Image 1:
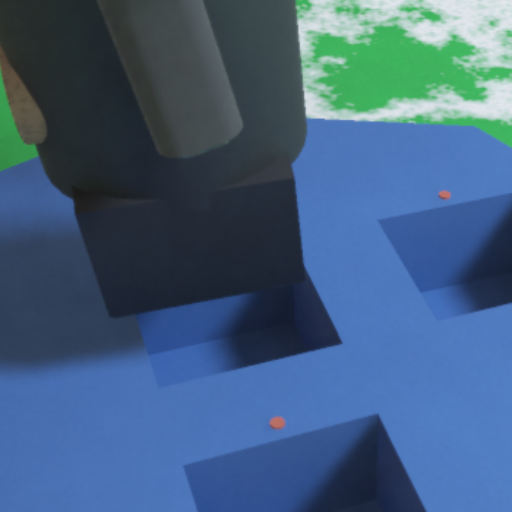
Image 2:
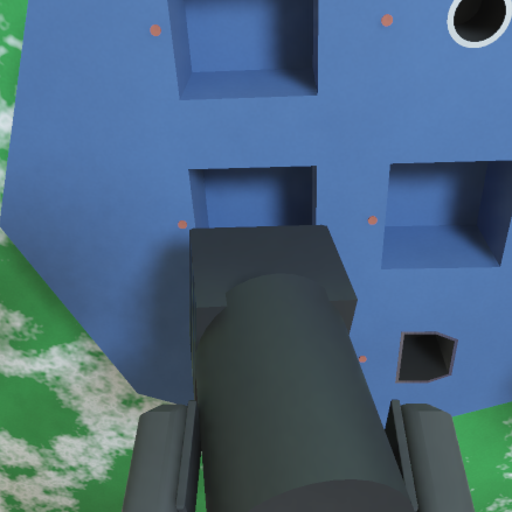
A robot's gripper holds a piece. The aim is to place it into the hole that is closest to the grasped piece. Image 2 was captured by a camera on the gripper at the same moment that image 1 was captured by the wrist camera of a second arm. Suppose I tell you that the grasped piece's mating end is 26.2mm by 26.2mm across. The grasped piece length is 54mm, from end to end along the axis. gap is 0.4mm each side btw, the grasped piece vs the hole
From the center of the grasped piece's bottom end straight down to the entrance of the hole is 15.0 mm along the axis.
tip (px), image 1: (197, 233)
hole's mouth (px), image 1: (229, 306)
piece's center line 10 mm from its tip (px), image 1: (187, 185)
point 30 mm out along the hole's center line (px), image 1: (213, 140)
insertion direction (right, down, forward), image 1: [-0.08, 0.76, 0.65]
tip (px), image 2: (253, 275)
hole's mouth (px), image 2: (255, 222)
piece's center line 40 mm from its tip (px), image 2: (292, 454)
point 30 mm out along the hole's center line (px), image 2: (249, 310)
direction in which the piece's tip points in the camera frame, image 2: [-0.14, -0.60, 0.79]
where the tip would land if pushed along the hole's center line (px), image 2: (256, 235)
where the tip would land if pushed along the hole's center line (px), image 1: (206, 312)
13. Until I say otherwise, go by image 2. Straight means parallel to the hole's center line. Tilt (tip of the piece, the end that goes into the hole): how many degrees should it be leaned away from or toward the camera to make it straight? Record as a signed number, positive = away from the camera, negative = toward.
4°
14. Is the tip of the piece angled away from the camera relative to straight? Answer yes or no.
no
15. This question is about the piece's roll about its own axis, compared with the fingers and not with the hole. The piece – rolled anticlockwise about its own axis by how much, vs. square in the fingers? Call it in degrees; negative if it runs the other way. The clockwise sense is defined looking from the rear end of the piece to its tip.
-7
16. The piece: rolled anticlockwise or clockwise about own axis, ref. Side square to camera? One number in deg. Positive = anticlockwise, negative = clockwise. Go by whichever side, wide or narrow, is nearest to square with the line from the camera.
-13
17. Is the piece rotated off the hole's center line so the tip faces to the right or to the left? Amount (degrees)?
left, 11°
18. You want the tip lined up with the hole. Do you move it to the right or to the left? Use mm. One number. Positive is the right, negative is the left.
0
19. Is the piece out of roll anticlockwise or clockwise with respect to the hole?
clockwise
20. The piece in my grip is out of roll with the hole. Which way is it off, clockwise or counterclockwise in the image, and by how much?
Clockwise, by 7°.
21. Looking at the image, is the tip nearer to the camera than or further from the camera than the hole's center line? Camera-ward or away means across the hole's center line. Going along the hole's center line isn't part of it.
further
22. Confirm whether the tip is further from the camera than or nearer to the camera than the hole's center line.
further
